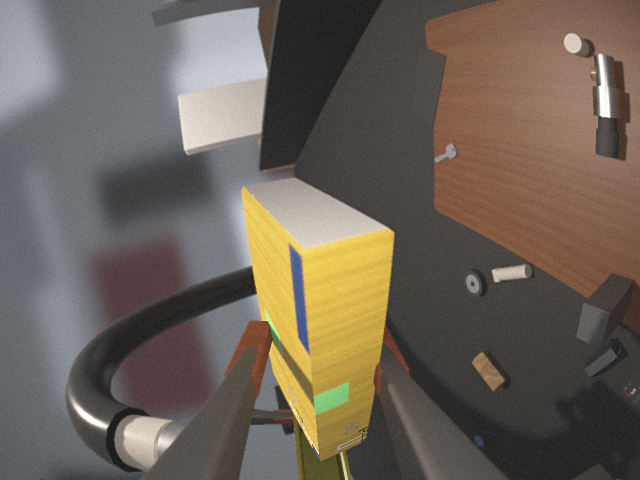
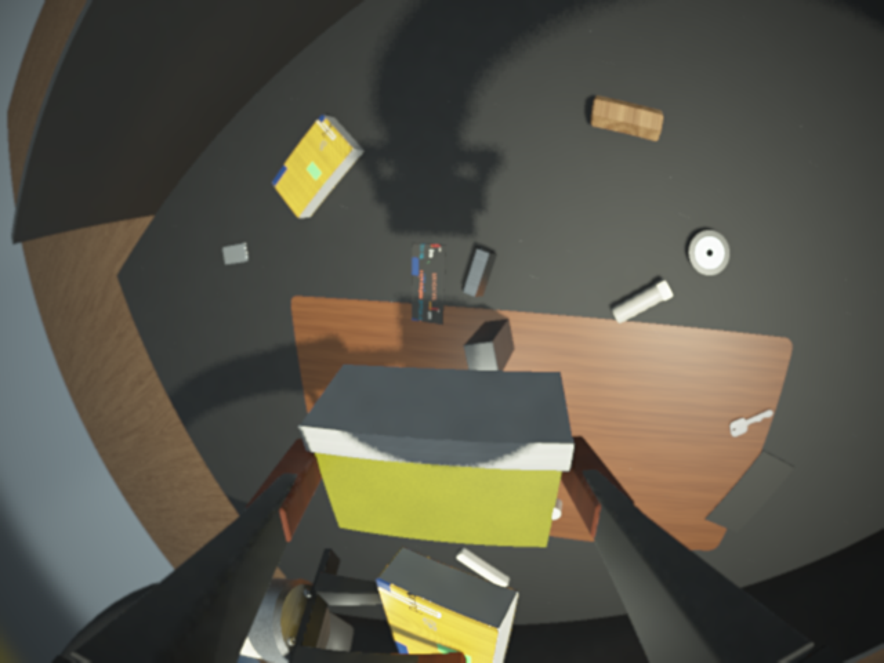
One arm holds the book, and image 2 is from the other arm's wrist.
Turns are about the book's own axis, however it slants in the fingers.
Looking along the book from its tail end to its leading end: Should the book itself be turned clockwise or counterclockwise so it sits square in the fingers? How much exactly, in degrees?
24.3° clockwise

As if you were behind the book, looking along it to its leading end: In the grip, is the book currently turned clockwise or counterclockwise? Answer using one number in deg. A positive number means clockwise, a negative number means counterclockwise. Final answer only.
-24.3

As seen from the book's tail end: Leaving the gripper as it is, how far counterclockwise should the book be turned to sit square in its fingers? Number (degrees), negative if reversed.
-24.3

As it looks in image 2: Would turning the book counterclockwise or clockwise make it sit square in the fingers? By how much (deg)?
24.3° counterclockwise
